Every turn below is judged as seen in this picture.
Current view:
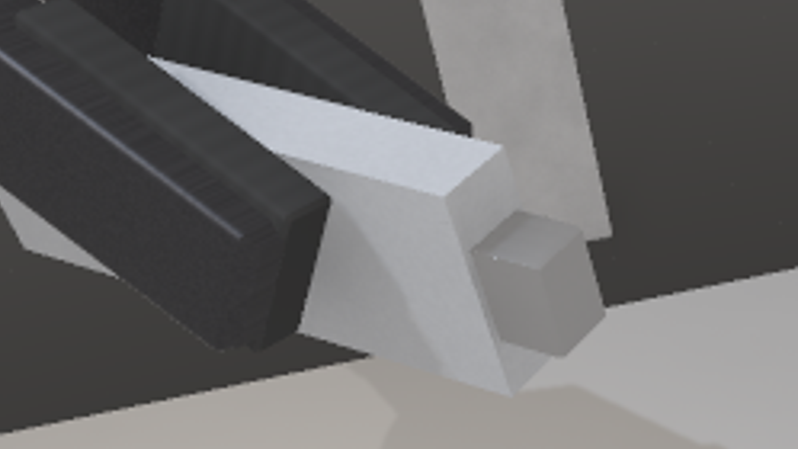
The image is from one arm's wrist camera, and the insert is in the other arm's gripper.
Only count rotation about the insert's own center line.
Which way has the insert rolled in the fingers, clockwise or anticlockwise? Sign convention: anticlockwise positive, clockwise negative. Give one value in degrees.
11.6
